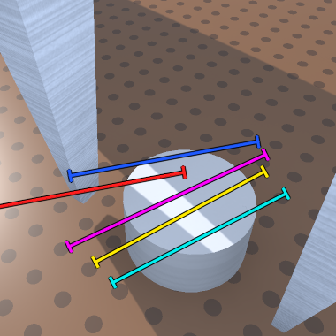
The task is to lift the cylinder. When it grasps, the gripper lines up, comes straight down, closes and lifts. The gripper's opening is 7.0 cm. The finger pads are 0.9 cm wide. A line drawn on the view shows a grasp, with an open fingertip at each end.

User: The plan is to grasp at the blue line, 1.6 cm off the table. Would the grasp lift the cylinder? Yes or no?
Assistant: No
